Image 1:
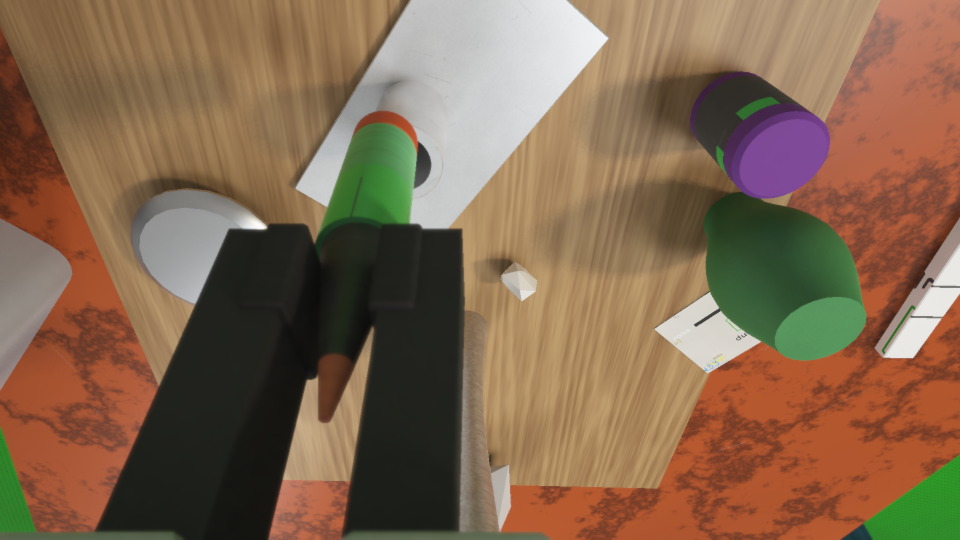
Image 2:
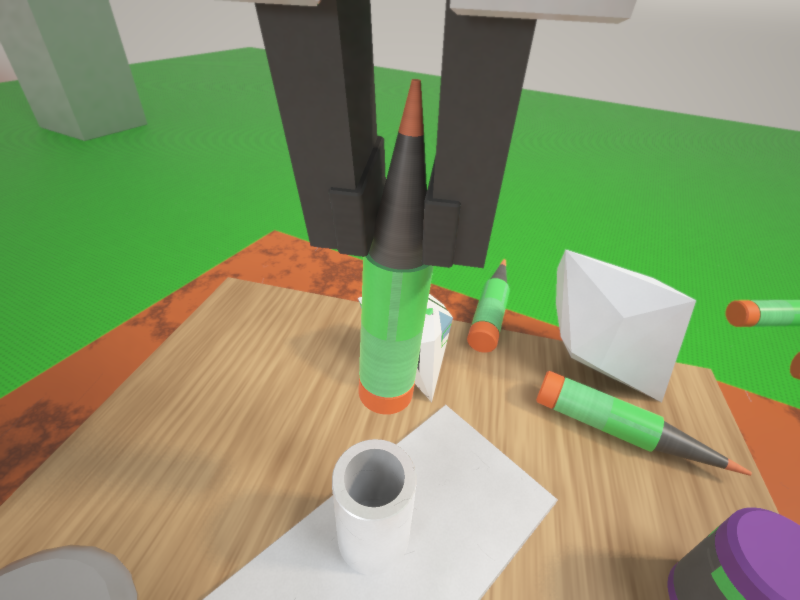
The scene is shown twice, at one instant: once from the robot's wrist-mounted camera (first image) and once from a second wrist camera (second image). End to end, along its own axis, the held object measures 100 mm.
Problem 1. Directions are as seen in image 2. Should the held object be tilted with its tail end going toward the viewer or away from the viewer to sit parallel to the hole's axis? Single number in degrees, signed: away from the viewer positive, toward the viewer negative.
1
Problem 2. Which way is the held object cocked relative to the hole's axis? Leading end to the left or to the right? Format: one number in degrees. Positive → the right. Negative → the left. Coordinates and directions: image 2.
-2
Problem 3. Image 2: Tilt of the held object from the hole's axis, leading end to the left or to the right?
left
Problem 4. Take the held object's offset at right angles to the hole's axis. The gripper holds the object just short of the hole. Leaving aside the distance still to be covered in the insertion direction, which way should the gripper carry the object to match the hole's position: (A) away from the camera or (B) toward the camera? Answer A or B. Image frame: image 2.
B
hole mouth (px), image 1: (401, 163)
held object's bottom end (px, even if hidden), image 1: (386, 140)
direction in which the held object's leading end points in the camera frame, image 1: [-0.05, -0.60, 0.80]
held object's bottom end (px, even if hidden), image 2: (385, 393)
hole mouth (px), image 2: (374, 476)
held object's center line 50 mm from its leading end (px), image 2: (396, 278)
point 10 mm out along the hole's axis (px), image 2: (374, 460)
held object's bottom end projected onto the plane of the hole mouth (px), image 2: (384, 431)
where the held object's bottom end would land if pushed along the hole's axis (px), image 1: (395, 113)
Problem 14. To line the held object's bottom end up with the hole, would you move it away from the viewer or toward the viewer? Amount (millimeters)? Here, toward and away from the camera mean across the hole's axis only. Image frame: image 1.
away, 16.8 mm
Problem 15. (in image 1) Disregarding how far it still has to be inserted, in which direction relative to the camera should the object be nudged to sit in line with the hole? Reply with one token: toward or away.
away
